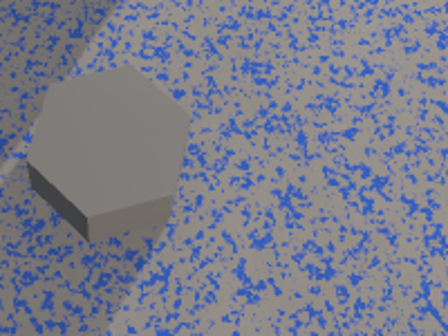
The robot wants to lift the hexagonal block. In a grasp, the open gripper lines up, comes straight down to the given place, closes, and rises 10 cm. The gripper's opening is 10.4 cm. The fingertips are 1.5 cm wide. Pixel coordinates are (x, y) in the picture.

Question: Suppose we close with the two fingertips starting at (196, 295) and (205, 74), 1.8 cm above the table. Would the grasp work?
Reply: No.
